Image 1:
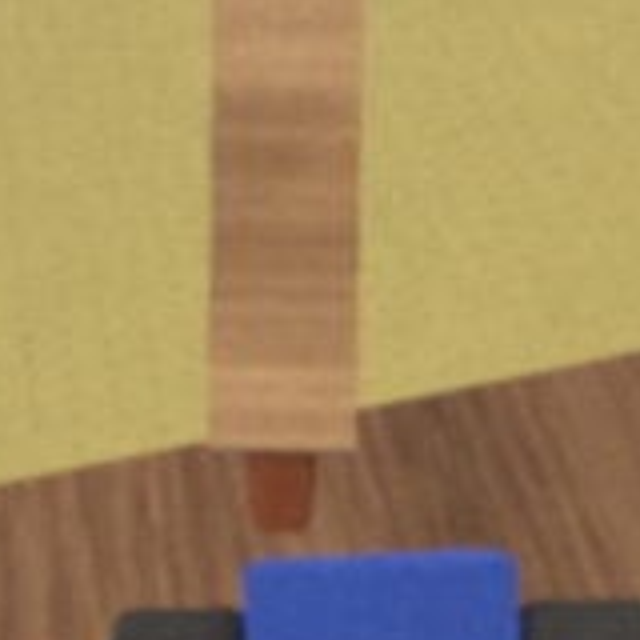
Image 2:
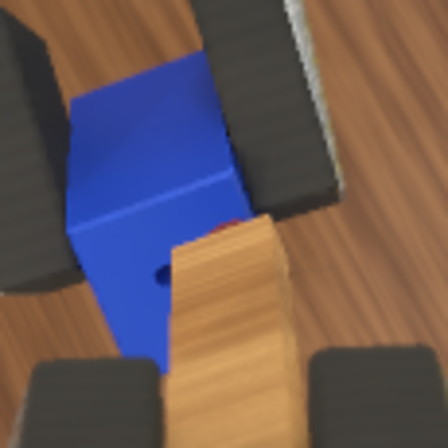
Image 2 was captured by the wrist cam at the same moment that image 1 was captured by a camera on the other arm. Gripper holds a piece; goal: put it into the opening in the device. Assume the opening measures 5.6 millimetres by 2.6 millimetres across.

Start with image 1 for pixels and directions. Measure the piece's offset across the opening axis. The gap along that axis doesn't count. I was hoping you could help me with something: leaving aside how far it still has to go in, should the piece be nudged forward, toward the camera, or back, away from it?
back
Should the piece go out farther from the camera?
Yes
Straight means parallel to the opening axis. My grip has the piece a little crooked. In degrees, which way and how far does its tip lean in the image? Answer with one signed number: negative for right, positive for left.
3.5°
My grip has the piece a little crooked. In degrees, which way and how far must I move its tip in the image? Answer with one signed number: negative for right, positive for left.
-3.5°
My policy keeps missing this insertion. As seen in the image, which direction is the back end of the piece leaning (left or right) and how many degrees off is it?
Right, 3.5 degrees
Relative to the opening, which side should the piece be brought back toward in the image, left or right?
Right
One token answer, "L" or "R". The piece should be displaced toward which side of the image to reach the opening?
R
